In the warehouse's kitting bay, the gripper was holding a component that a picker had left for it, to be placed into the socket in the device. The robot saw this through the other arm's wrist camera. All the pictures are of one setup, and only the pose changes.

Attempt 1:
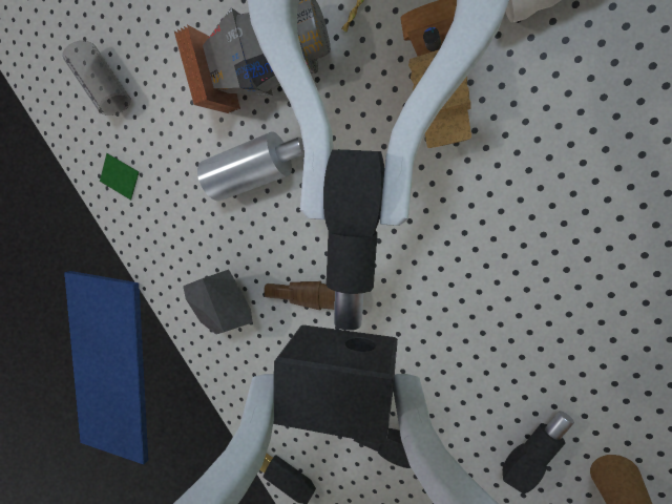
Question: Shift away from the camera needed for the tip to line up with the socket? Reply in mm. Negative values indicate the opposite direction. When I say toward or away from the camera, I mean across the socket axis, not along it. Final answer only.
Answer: -6.9
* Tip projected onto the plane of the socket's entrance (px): [347, 332]

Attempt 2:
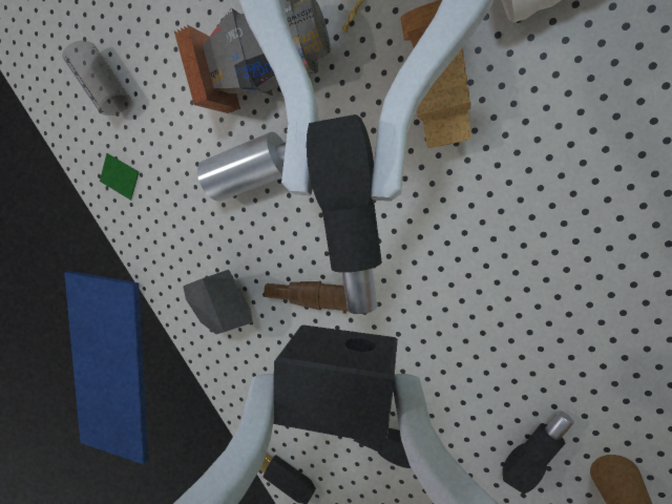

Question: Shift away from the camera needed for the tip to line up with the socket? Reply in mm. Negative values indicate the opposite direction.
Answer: 0.1
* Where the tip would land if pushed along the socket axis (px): [360, 344]

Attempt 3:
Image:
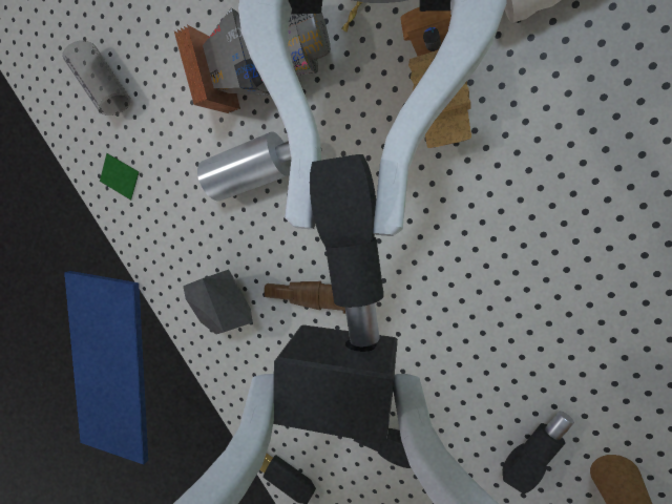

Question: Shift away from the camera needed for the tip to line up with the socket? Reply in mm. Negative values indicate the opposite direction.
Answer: 0.6
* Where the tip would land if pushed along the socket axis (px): [364, 345]

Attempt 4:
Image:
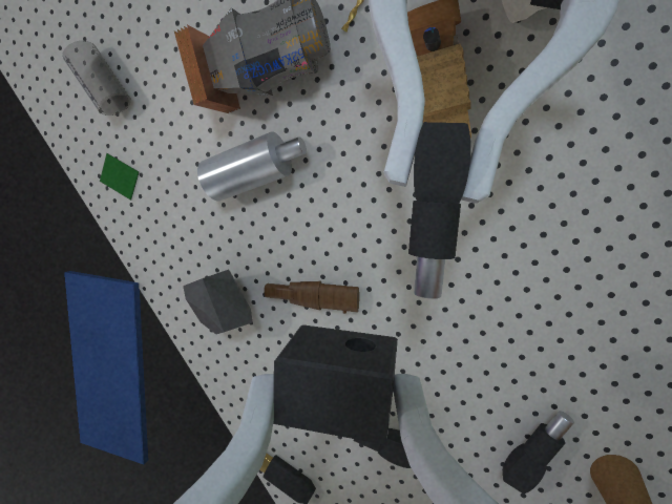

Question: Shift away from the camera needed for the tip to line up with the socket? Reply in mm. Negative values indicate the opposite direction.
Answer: -15.8
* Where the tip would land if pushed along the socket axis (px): [423, 329]

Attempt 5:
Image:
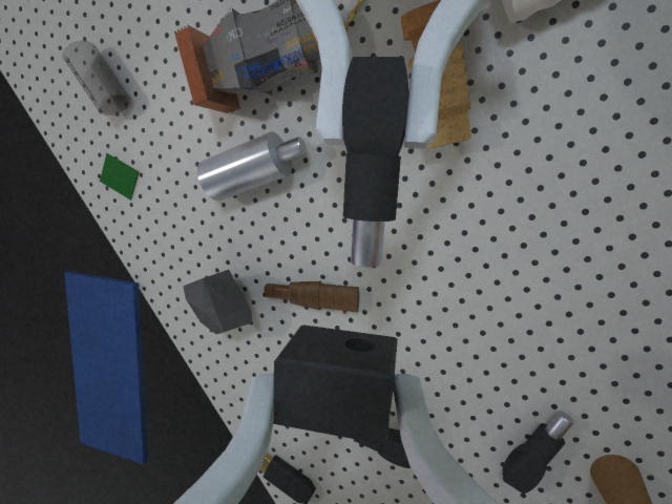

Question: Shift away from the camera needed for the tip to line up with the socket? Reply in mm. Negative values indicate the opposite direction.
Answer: 0.0
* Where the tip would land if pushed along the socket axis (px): [360, 343]

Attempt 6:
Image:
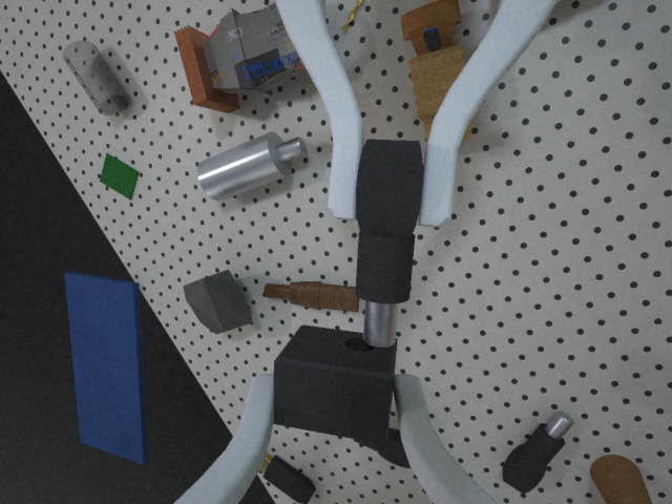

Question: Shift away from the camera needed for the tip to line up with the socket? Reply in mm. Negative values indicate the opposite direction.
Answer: 7.2
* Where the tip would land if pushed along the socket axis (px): [377, 357]
